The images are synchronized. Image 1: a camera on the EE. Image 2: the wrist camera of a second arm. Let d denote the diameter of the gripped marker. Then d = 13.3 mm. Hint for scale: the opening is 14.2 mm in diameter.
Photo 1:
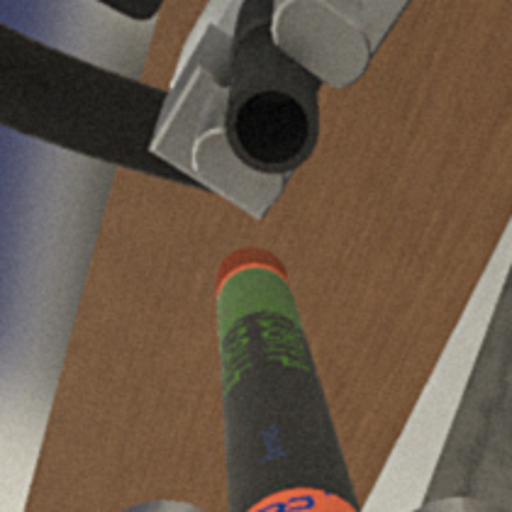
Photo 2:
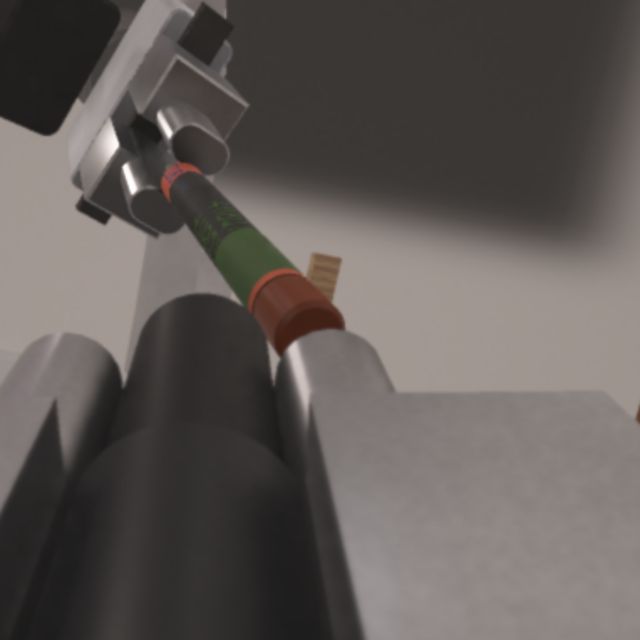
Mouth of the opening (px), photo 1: (272, 127)
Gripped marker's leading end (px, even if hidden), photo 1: (251, 281)
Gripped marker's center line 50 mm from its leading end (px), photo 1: (266, 363)
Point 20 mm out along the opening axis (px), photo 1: (269, 166)
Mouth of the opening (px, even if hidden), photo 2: (202, 356)
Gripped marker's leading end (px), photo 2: (311, 337)
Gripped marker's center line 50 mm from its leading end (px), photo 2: (239, 251)
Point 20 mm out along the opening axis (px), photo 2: (206, 307)
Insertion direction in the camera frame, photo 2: [-0.02, 0.39, -0.92]
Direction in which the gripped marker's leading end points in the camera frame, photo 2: [0.22, 0.42, -0.88]
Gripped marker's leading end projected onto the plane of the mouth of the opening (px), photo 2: (331, 406)
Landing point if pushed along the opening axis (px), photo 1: (257, 223)
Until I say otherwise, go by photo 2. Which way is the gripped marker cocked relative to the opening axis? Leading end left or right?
Right
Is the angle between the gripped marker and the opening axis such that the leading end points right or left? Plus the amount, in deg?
Right, 13°
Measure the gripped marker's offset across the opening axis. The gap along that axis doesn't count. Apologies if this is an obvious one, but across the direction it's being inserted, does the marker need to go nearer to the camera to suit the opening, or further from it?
nearer
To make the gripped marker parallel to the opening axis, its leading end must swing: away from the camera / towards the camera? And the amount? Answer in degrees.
Towards, 5°
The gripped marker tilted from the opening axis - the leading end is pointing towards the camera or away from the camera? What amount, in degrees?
Away, 5°
